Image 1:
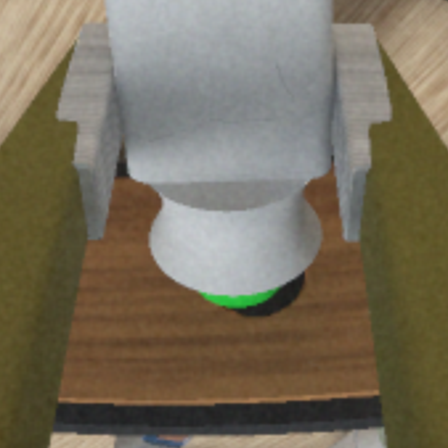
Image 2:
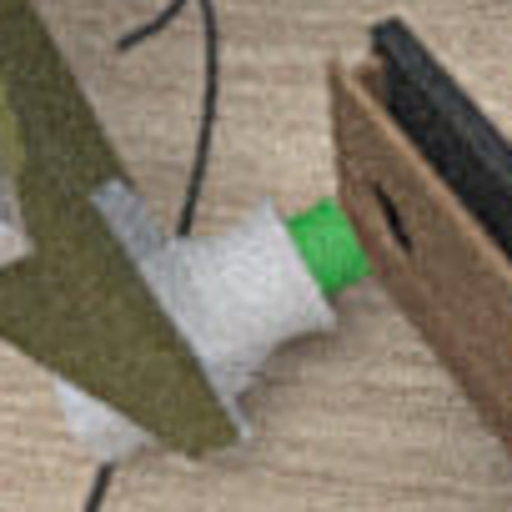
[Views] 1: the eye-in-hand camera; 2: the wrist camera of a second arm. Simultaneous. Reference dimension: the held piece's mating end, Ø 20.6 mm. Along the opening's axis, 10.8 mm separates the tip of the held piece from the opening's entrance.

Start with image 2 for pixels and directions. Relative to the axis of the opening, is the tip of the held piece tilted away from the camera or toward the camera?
Toward
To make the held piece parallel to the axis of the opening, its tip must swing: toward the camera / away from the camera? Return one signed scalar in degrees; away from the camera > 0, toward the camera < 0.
+15
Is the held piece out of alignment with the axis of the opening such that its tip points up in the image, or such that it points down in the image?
Up
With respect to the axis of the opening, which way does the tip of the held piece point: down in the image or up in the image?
Up
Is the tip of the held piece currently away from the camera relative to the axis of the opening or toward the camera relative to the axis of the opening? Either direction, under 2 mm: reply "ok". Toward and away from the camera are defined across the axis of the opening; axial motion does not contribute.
Toward
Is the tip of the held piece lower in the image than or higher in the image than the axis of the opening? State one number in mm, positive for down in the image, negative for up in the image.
-1.1
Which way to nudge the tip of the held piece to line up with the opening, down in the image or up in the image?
Down
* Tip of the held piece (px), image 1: [238, 273]
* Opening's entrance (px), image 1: [258, 274]
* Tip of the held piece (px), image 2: [352, 234]
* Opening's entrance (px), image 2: [387, 222]
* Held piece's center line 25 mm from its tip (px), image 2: [256, 286]
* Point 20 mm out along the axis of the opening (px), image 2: [313, 258]
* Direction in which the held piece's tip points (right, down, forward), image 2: [0.88, -0.48, -0.04]
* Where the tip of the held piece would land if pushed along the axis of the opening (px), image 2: [392, 214]
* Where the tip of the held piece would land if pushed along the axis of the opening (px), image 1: [246, 296]
